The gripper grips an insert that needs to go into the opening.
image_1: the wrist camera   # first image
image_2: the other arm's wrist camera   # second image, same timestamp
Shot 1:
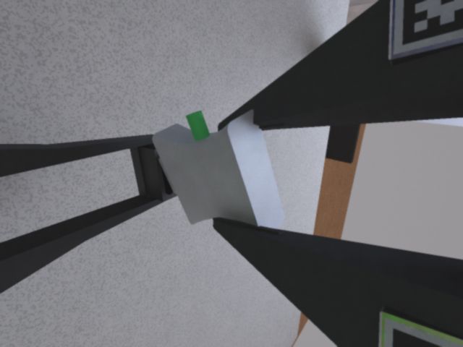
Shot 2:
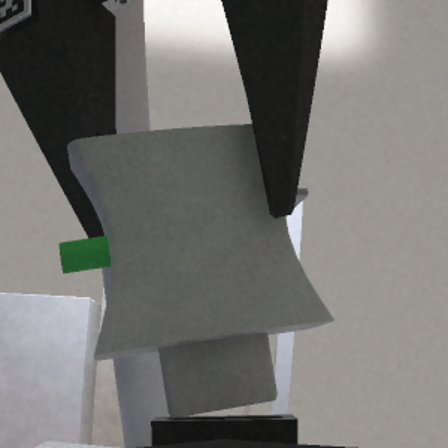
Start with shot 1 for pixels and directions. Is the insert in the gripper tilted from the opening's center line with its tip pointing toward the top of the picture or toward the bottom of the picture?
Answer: Down

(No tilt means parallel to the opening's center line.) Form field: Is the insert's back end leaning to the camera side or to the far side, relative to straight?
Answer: The back end leans 3° to the camera side.

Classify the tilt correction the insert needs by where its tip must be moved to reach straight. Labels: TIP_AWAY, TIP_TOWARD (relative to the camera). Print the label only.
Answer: TIP_TOWARD

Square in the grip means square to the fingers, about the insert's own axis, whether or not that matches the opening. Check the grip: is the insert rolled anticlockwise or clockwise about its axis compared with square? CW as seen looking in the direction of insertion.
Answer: Anticlockwise

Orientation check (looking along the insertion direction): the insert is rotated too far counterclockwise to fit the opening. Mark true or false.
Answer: True

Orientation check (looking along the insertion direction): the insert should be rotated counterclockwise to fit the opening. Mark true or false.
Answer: False

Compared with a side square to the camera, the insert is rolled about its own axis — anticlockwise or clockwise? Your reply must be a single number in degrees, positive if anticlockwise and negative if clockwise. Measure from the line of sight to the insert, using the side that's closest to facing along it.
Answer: 32

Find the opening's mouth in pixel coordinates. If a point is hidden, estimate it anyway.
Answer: (167, 174)

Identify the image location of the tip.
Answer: (169, 174)

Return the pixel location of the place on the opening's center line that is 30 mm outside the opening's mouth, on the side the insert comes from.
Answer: (201, 184)

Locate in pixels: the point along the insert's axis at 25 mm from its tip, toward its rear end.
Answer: (197, 176)

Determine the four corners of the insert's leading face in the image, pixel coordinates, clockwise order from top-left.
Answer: (157, 158), (163, 154), (179, 190), (174, 193)

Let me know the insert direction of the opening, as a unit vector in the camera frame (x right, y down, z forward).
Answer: [-0.74, -0.17, 0.65]

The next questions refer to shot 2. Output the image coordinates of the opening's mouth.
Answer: (224, 417)

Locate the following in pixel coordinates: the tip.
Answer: (224, 408)

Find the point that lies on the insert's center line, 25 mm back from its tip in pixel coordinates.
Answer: (207, 300)

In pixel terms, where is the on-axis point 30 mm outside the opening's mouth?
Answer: (222, 285)

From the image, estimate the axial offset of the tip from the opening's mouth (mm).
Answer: 2.0

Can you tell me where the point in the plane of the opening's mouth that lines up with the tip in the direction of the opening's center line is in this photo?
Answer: (224, 417)

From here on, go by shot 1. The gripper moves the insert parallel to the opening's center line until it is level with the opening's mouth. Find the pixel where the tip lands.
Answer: (167, 174)

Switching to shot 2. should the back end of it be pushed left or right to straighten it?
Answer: right

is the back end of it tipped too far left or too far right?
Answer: left

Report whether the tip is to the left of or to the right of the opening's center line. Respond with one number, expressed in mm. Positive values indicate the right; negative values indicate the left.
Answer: 0.1
